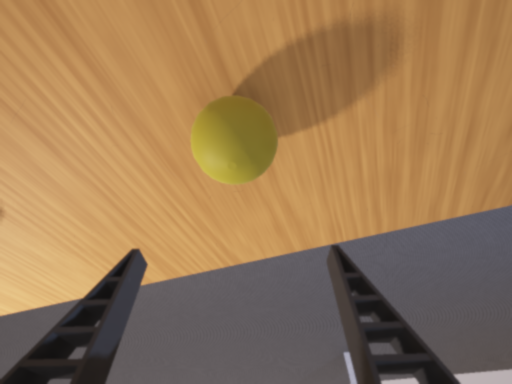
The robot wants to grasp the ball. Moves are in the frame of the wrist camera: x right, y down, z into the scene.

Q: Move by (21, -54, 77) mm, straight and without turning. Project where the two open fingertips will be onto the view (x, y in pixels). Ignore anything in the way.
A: (218, 158) and (325, 156)

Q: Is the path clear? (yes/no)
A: no

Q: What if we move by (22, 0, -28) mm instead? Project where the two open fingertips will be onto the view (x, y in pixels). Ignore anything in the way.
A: (169, 280) and (423, 276)

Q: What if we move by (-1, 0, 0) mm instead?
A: (141, 256) and (326, 253)

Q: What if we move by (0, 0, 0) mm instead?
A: (143, 257) and (328, 254)

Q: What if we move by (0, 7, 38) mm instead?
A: (173, 250) and (309, 248)
